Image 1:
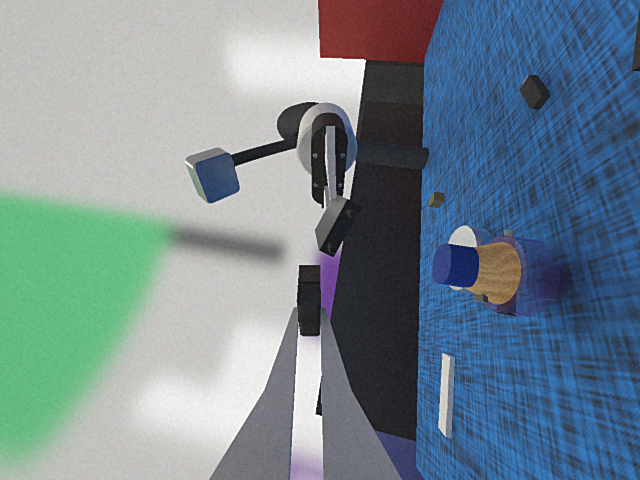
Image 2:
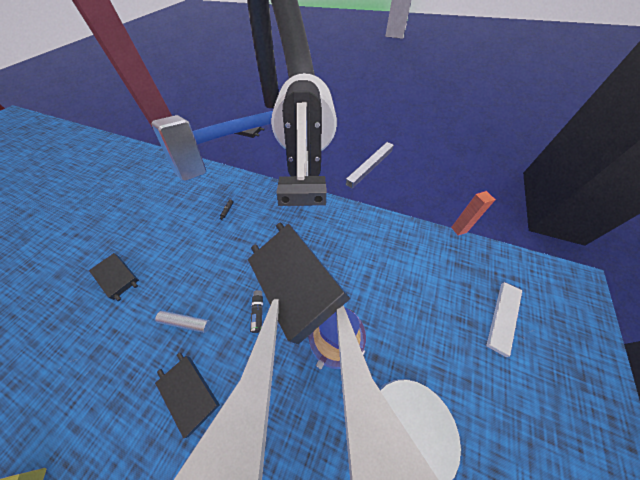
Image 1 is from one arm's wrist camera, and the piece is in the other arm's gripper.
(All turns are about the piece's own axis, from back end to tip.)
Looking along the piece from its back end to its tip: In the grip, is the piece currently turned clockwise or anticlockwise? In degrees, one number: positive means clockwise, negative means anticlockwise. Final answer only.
-29
